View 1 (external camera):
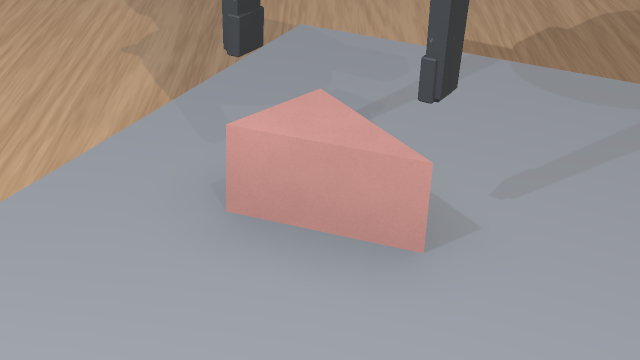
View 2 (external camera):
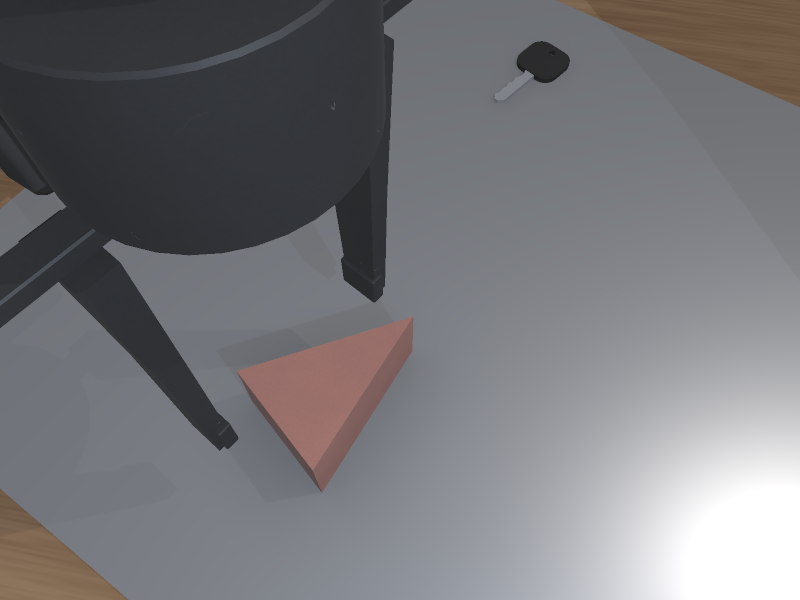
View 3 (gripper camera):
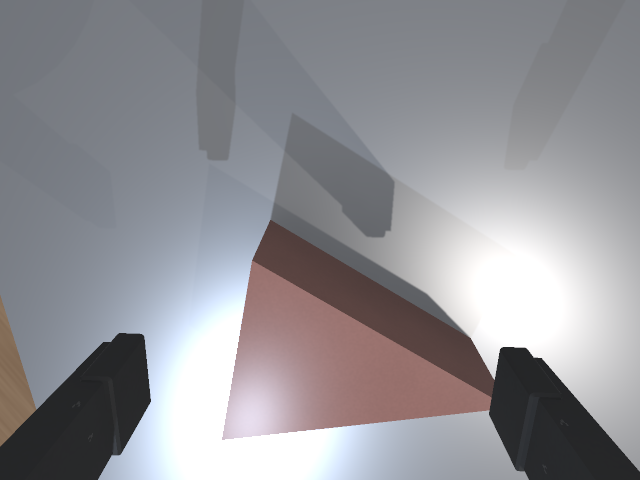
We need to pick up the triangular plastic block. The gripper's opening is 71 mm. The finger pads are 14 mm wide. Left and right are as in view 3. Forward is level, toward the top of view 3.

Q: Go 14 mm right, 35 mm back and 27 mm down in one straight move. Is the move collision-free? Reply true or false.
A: false
